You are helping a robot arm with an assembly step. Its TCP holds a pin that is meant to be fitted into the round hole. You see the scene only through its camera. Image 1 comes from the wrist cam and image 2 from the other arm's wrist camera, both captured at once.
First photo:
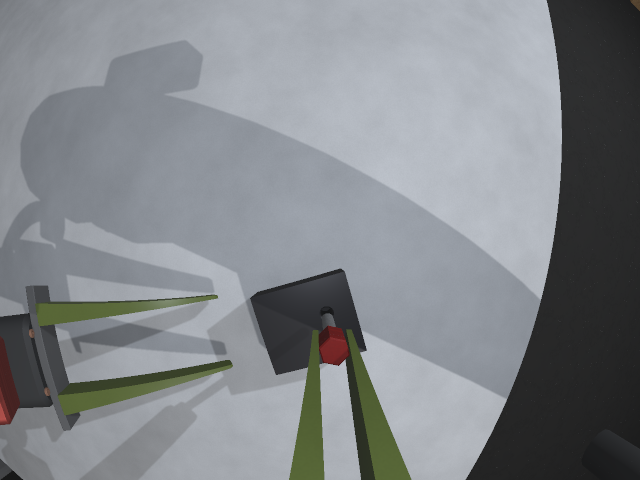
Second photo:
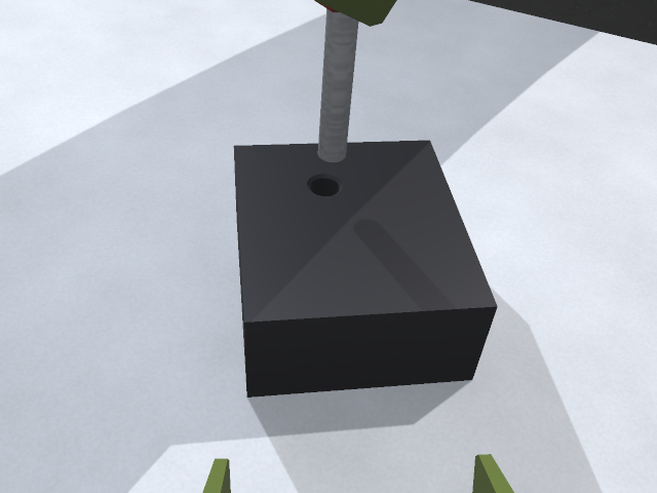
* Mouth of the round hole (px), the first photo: [326, 313]
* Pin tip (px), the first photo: [327, 318]
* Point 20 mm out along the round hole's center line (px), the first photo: [328, 322]
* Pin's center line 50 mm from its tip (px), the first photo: [334, 351]
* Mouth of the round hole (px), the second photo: [324, 184]
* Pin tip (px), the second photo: [331, 154]
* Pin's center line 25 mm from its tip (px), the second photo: [340, 44]
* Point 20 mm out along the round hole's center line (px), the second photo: [330, 106]
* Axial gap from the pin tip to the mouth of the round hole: 8.4 mm
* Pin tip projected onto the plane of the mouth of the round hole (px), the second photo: [329, 185]
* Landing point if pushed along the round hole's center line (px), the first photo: [326, 315]

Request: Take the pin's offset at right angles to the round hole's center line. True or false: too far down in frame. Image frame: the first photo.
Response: True

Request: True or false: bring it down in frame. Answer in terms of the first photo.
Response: False

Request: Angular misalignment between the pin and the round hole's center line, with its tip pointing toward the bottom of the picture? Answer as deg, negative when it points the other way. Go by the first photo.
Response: 0.0
